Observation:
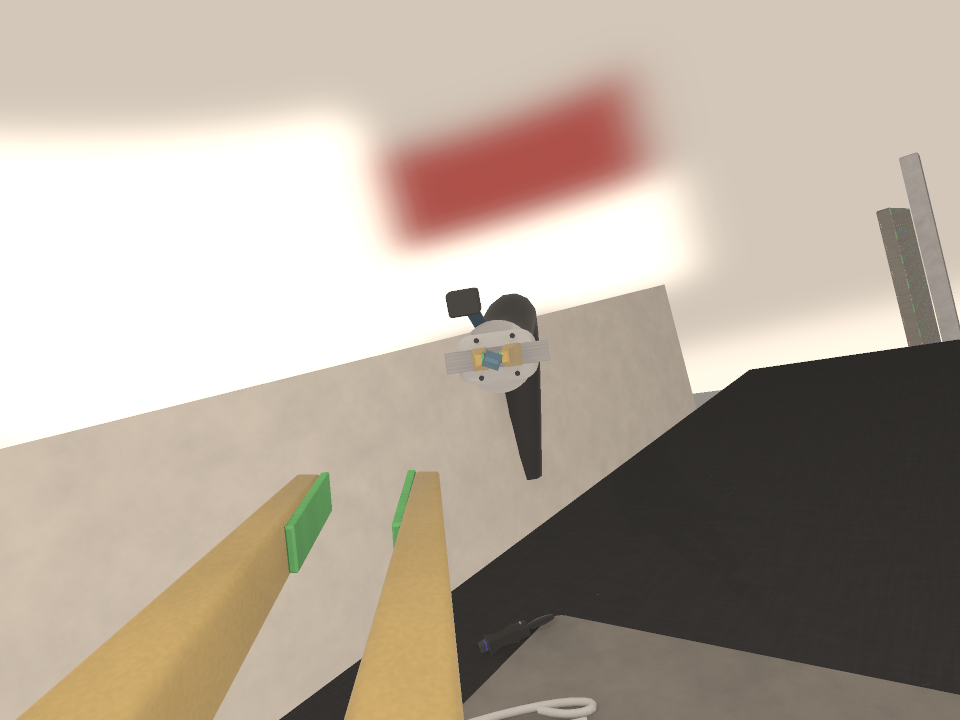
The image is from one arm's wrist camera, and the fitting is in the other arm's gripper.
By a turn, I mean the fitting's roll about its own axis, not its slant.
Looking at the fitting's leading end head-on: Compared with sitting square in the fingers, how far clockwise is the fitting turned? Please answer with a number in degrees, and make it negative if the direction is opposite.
26
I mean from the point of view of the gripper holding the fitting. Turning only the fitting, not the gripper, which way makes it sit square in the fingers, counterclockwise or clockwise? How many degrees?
clockwise, 26 deg
